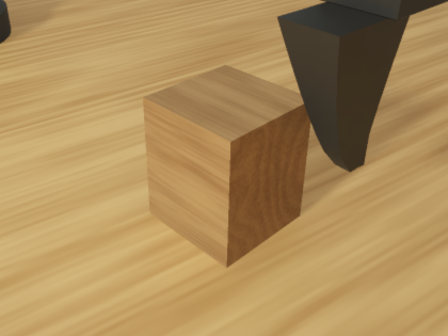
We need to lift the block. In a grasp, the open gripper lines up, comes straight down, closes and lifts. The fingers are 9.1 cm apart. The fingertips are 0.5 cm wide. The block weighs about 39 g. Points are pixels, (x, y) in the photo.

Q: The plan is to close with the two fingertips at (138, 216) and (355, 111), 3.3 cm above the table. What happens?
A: It's held firmly, and lifts cleanly.
